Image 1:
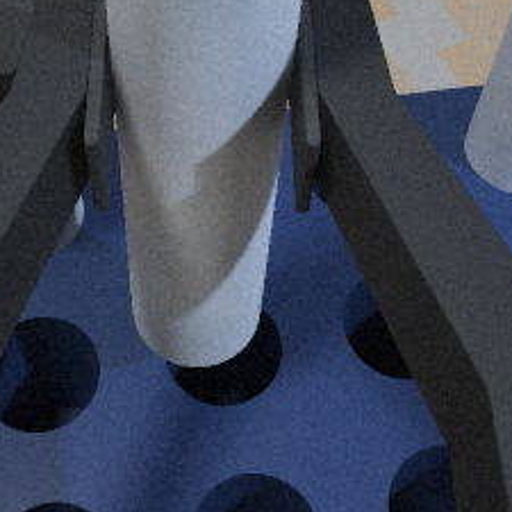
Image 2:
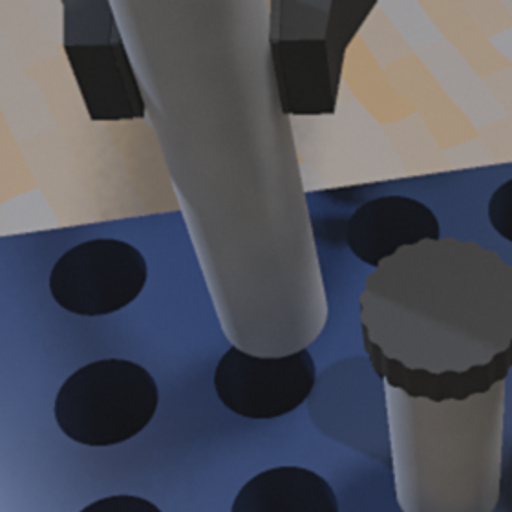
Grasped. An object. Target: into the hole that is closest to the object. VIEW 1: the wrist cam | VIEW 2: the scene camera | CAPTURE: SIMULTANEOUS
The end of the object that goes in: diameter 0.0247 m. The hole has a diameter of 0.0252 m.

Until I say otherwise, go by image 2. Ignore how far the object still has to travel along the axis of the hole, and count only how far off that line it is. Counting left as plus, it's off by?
-6 mm
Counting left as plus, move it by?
6 mm
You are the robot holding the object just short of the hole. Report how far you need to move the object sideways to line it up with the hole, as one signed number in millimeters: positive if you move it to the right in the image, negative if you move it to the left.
-6 mm
